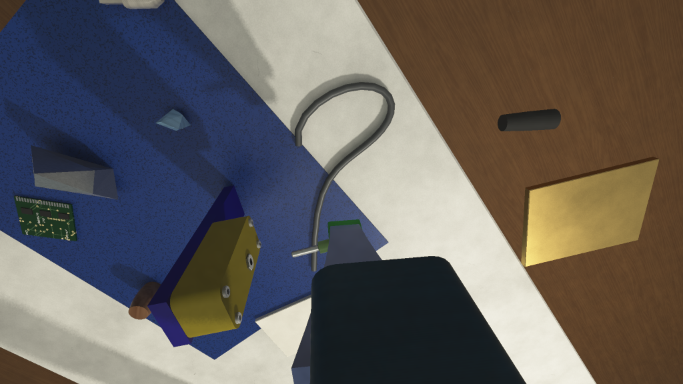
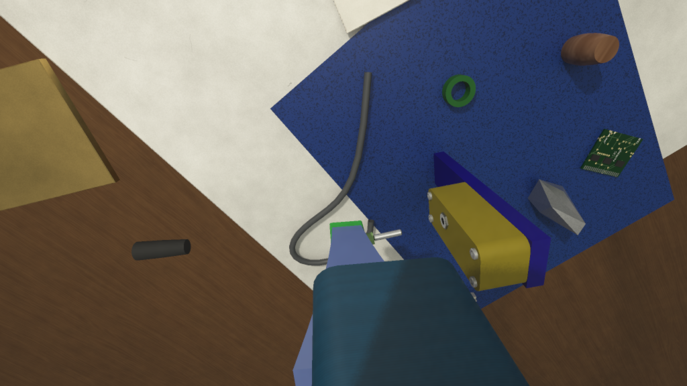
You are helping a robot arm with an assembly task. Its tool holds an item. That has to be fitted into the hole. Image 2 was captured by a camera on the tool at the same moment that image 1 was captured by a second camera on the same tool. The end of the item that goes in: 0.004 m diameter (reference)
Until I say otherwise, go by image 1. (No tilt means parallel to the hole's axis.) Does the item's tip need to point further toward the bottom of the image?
No
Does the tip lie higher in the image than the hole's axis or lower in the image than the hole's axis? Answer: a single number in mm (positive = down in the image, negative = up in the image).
+0.6
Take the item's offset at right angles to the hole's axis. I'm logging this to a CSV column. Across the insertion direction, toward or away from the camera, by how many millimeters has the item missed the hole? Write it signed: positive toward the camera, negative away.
2.2
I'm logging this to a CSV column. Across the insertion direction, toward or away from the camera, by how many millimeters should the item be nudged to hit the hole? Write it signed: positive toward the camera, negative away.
-2.2
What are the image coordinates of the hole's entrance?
(251, 261)
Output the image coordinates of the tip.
(292, 254)
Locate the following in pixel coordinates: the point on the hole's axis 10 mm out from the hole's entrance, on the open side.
(266, 258)
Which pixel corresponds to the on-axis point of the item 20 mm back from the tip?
(322, 246)
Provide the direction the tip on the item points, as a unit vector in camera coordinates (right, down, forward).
[-0.97, 0.25, 0.00]
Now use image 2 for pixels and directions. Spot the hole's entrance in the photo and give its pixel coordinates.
(442, 221)
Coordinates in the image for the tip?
(401, 231)
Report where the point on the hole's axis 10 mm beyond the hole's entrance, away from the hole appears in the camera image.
(427, 223)
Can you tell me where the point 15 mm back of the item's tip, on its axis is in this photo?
(378, 237)
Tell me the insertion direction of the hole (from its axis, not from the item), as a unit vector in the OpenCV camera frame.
[0.98, -0.19, -0.01]
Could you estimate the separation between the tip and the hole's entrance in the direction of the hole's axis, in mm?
27.4 mm
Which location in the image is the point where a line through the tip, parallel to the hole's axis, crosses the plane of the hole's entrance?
(444, 223)
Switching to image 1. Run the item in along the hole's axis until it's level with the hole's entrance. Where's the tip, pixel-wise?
(250, 262)
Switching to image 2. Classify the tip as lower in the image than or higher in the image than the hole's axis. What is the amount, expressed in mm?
lower, 1.9 mm
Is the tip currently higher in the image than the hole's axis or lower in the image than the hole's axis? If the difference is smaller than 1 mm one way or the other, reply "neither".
lower
